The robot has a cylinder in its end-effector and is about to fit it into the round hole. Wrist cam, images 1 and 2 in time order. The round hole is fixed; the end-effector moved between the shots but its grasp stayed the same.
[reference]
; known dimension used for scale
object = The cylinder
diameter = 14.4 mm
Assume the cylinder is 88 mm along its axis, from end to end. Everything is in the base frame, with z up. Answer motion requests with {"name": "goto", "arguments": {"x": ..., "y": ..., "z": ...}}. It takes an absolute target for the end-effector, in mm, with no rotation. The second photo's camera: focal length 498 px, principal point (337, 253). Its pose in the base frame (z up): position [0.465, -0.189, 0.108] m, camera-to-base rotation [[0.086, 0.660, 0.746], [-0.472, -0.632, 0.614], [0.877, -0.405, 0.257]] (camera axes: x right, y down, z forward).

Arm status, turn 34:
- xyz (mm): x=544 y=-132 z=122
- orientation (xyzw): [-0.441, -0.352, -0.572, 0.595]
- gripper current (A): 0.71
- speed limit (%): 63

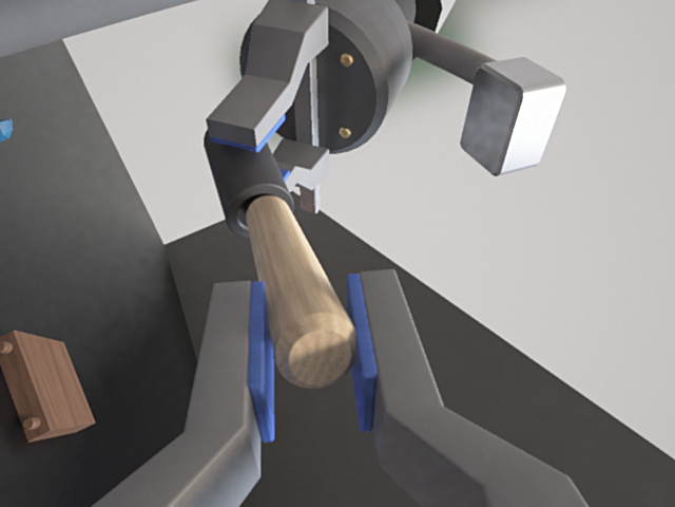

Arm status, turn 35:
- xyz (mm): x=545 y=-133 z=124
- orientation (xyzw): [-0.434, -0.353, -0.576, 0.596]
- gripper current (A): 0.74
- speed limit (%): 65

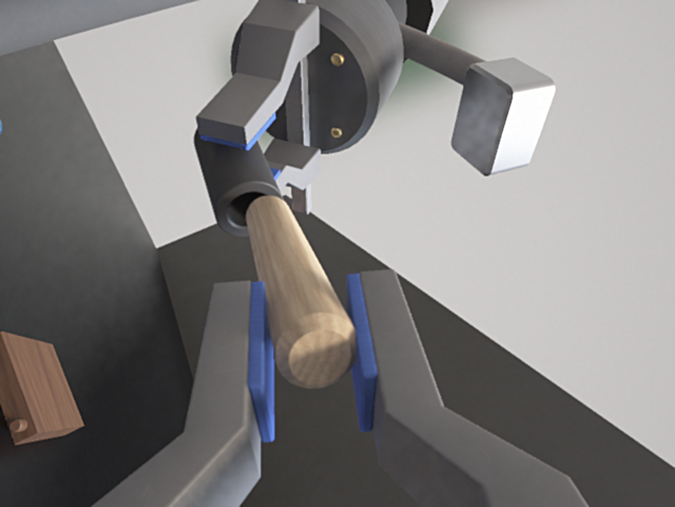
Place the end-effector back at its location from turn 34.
{"name": "goto", "arguments": {"x": 544, "y": -132, "z": 122}}
